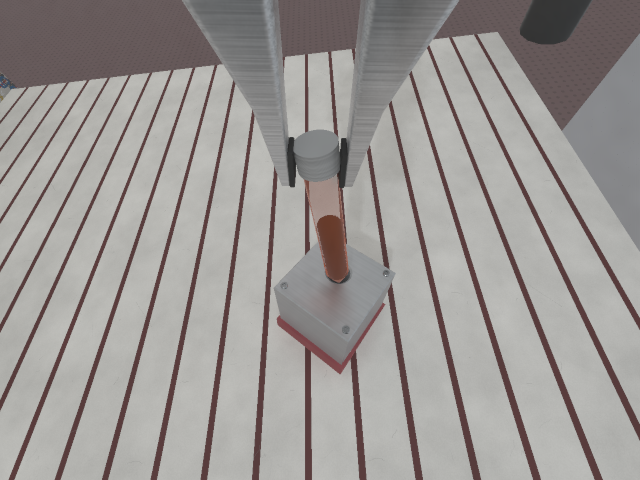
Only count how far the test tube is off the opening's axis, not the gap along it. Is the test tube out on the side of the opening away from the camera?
No

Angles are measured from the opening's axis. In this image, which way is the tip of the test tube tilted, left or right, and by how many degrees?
Right, 9 degrees

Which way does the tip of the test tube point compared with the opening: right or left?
Right

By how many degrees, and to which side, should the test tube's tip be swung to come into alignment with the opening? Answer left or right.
9 degrees, left

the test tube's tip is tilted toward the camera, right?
no
